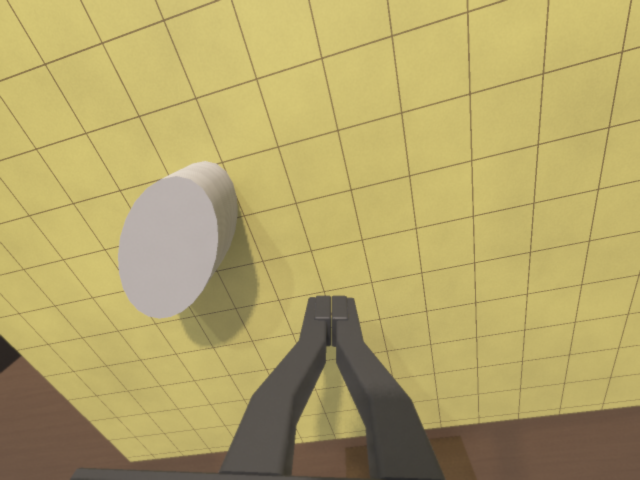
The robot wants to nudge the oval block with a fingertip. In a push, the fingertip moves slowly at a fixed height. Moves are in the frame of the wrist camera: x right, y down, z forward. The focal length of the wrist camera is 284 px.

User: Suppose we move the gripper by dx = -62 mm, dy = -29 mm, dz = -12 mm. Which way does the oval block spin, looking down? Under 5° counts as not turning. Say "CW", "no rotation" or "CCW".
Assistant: no rotation

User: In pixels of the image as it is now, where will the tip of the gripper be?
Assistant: (195, 252)

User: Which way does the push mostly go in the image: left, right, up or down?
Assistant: left
